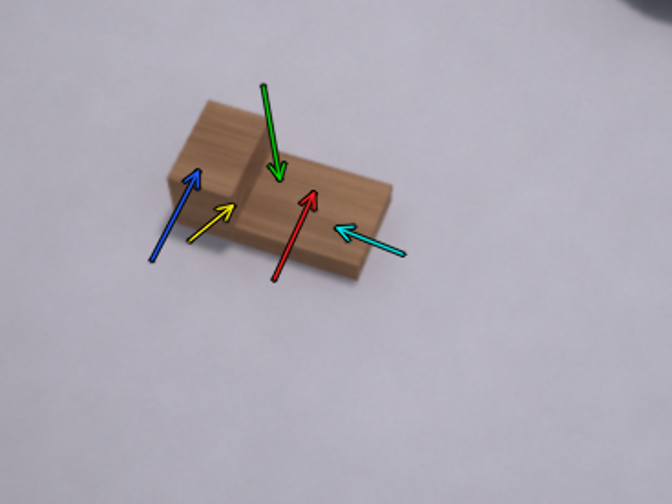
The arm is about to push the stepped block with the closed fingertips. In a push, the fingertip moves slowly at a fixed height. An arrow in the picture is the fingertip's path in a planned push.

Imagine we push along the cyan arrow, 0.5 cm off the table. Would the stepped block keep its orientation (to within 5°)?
Yes
